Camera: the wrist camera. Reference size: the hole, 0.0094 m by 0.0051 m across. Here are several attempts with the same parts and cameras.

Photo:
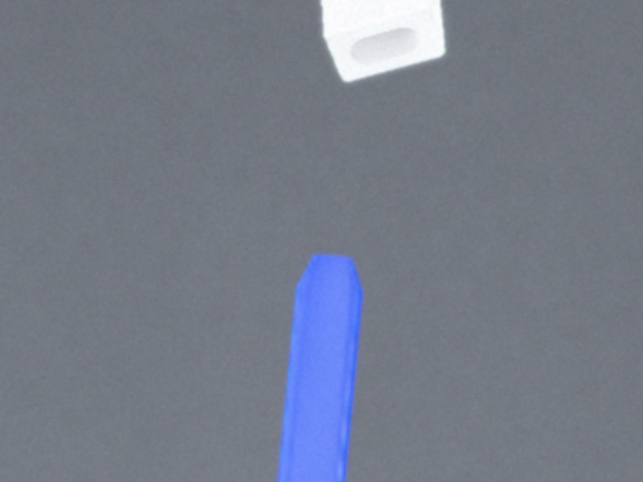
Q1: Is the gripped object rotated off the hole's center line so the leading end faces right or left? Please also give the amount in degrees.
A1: Right, 9 degrees

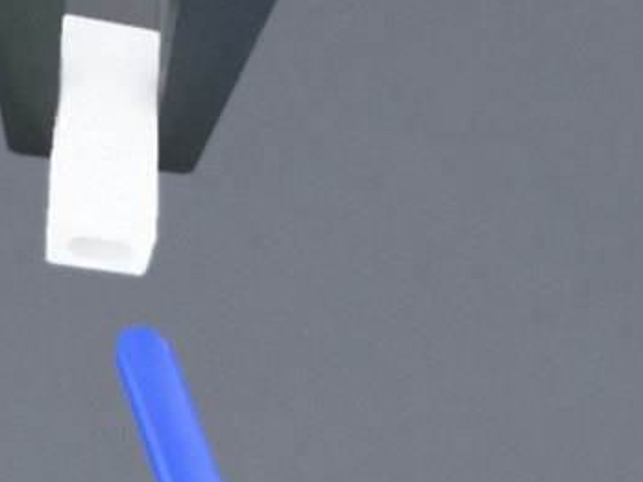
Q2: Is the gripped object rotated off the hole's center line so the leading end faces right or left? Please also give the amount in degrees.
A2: Left, 18 degrees

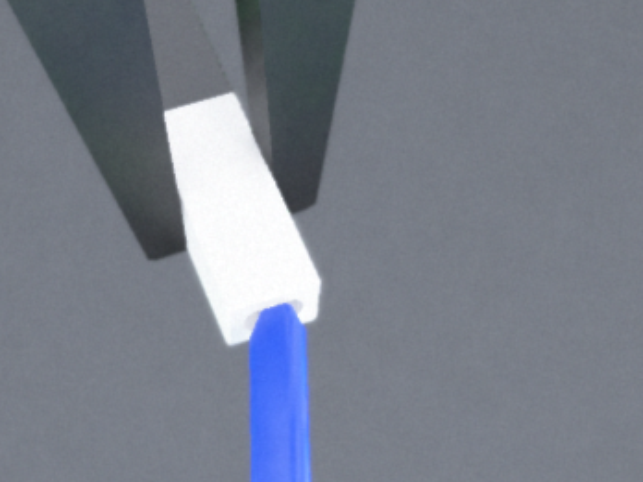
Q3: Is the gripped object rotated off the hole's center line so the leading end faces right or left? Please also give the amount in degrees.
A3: Right, 19 degrees

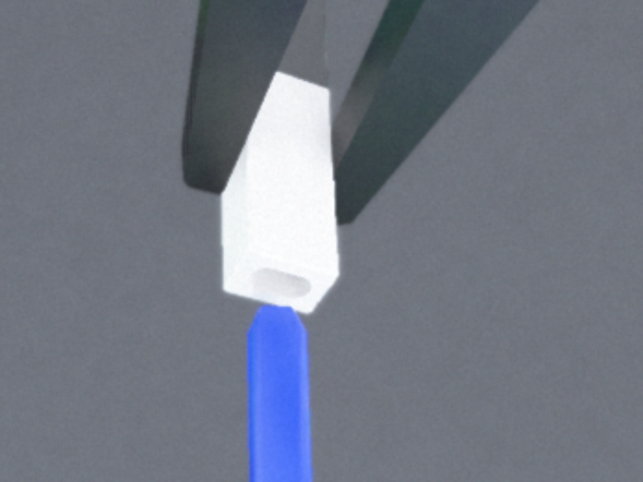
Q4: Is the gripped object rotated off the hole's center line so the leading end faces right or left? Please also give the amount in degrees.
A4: 0 degrees

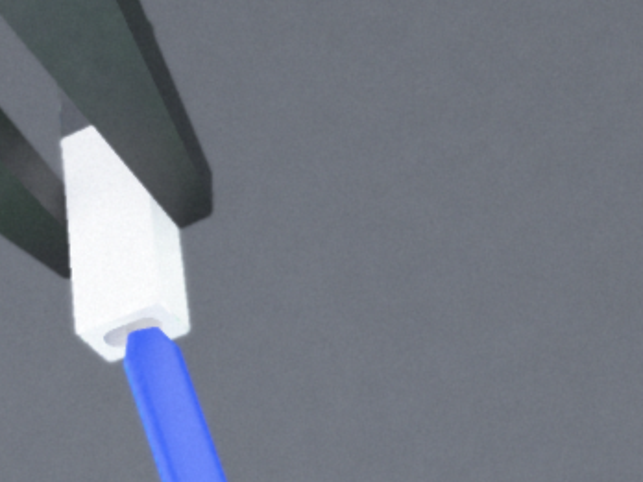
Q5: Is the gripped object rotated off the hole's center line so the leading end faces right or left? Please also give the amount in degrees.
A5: Left, 11 degrees

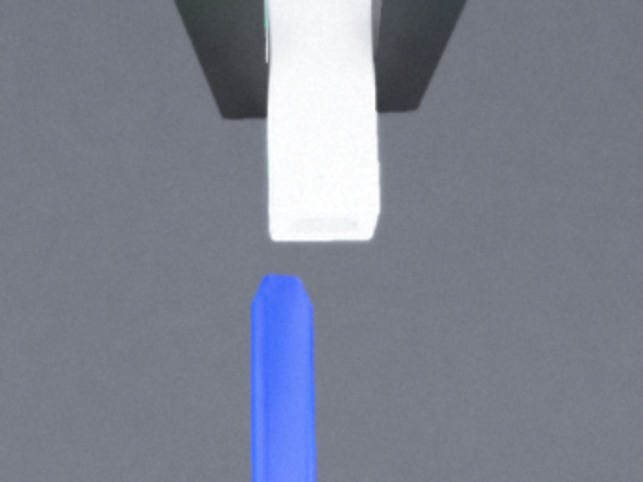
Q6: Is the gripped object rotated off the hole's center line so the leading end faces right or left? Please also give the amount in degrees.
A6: Right, 1 degree

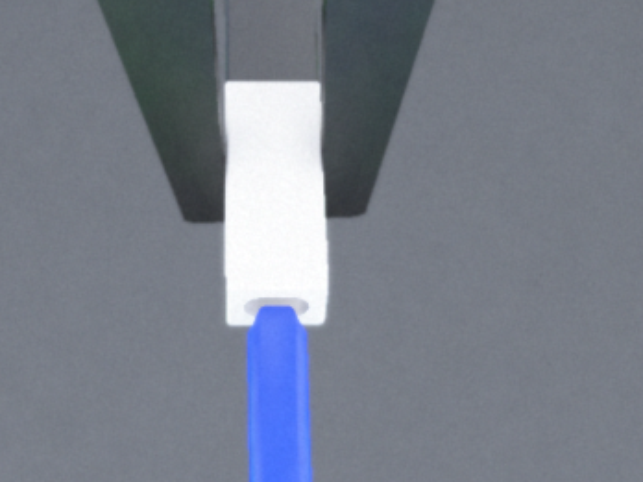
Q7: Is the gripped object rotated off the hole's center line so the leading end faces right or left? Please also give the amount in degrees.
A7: 0 degrees

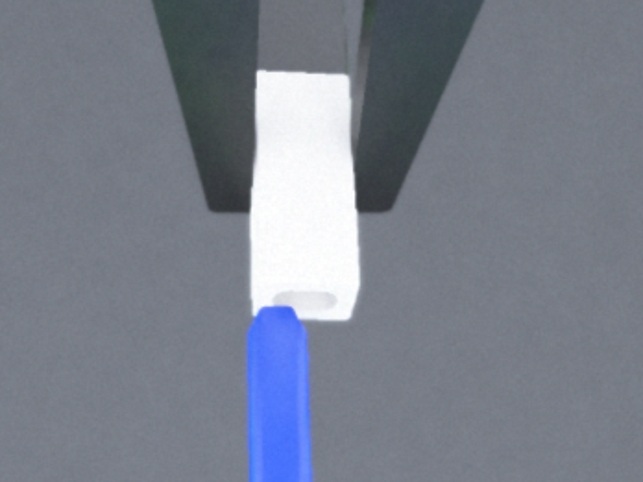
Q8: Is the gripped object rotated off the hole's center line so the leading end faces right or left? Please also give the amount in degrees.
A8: 0 degrees
